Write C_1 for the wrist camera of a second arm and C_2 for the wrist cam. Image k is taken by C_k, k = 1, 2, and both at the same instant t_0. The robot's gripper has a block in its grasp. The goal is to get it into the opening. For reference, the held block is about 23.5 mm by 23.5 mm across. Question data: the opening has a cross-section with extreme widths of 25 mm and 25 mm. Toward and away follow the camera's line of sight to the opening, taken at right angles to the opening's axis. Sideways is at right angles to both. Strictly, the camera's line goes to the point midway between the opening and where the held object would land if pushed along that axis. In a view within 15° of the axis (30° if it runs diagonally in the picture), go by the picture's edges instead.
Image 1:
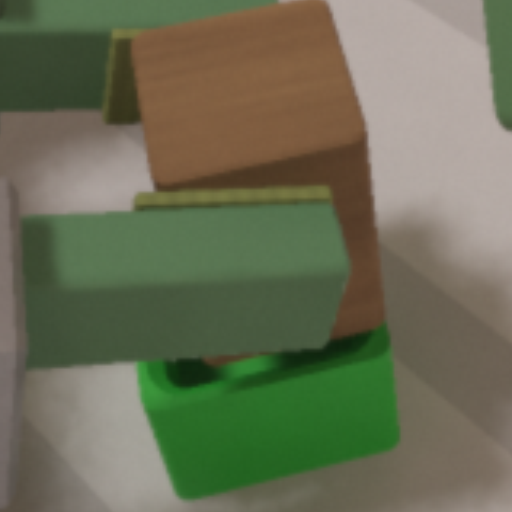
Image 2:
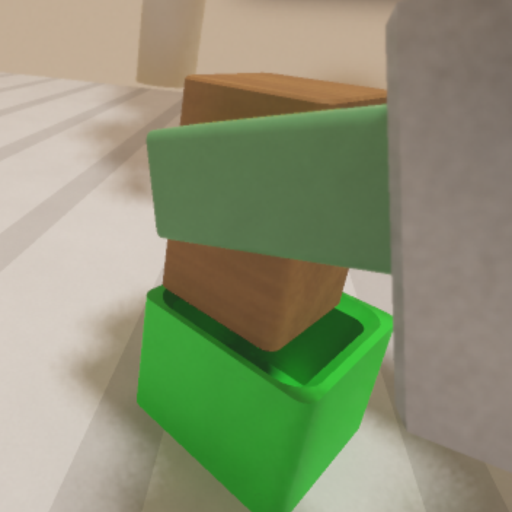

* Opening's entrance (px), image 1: (248, 279)

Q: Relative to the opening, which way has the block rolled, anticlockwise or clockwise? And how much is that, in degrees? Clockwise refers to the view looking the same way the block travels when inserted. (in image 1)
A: 0 deg
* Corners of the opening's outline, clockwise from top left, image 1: (143, 226), (322, 185), (363, 337), (165, 385)
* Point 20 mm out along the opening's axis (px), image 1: (227, 184)
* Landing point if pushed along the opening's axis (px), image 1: (281, 273)
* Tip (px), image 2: (249, 293)
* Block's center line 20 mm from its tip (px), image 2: (269, 189)
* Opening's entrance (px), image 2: (269, 306)
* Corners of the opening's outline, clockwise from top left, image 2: (167, 296), (250, 256), (373, 316), (298, 382)
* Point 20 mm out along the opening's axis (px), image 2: (292, 198)
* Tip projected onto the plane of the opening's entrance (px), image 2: (249, 294)
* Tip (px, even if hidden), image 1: (280, 273)
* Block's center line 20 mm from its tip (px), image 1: (262, 177)

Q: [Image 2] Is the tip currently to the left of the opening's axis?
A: Yes

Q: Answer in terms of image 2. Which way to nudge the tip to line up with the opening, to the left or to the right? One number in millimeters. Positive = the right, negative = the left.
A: 4
